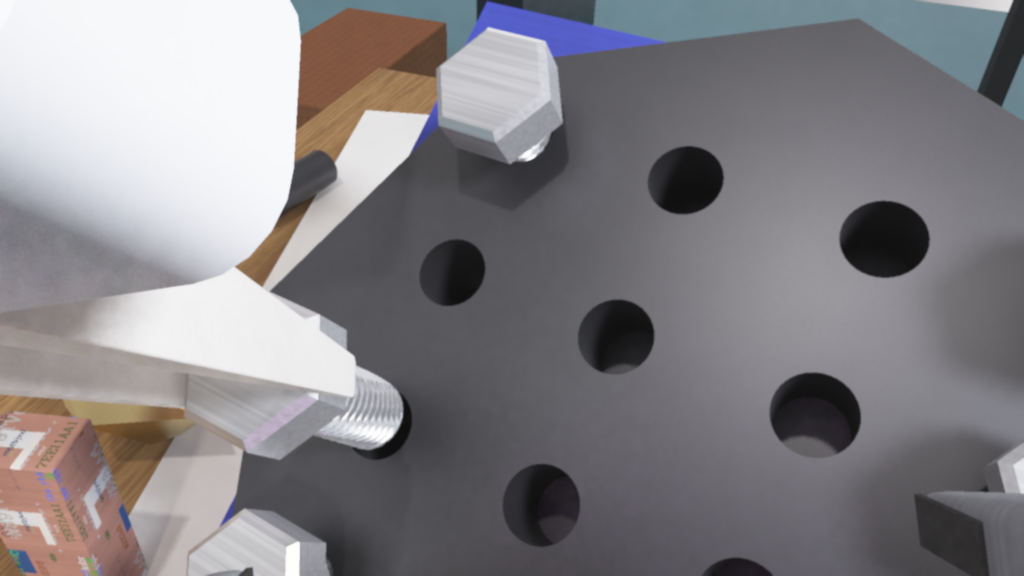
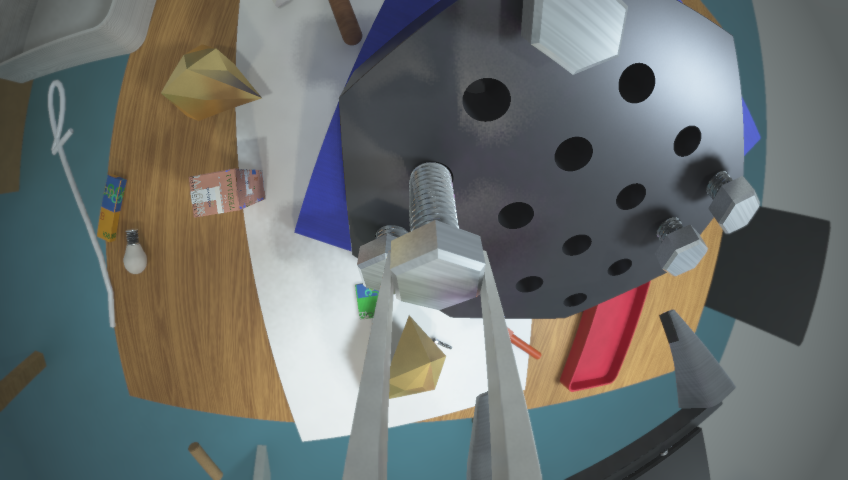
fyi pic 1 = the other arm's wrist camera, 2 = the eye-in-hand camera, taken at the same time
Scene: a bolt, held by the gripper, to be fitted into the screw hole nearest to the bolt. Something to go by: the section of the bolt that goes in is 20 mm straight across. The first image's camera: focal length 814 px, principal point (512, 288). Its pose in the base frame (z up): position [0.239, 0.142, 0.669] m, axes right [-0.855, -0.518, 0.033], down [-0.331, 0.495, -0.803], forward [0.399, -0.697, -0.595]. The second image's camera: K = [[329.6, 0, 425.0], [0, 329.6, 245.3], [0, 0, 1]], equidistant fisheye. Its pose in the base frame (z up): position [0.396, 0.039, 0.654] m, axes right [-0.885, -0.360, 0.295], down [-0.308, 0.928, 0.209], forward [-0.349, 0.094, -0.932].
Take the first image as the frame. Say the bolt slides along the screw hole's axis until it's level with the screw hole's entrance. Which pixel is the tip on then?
(375, 415)
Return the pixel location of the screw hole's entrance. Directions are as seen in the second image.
(432, 178)
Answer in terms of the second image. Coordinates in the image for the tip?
(430, 178)
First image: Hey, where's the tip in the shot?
(371, 413)
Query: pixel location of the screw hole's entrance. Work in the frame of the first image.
(378, 422)
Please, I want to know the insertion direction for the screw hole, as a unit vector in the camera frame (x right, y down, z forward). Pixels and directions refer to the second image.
[0.00, -0.75, 0.66]
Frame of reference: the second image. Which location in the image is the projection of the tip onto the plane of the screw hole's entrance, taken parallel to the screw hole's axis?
(430, 175)
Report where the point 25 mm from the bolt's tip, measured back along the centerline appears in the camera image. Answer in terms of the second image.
(433, 214)
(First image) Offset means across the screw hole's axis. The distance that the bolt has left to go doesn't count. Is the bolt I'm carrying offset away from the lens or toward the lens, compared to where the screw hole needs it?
It's offset away from the lens.
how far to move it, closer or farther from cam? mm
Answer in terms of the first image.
closer, 1.7 mm
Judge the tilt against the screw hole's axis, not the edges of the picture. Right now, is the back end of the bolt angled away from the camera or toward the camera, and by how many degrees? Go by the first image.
Toward the camera, 2 degrees
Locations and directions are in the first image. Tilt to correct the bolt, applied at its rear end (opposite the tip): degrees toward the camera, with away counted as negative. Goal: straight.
-2°
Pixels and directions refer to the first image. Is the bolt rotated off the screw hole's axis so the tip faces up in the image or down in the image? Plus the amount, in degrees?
1° down
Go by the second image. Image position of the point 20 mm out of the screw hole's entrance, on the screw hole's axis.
(433, 206)
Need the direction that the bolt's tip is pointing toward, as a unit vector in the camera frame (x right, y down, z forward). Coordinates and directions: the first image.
[0.27, 0.31, 0.91]
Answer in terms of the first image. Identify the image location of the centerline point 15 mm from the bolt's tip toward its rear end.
(346, 403)
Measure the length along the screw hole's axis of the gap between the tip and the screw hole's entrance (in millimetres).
2.6
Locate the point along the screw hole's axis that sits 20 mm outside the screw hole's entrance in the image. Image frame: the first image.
(343, 410)
